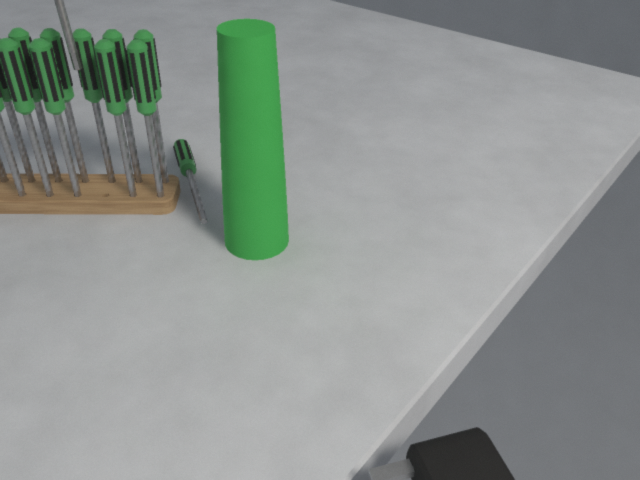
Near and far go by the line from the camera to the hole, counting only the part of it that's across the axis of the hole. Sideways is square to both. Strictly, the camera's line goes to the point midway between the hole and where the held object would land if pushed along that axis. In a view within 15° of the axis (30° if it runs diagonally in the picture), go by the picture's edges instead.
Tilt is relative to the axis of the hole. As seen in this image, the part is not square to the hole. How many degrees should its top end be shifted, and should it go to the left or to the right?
3 degrees, to the right

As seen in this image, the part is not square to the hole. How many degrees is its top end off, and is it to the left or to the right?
3 degrees, to the left

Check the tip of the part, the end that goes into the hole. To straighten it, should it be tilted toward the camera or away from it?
Away from it

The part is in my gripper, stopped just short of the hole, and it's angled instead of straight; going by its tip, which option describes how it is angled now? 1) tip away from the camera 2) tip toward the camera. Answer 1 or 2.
2
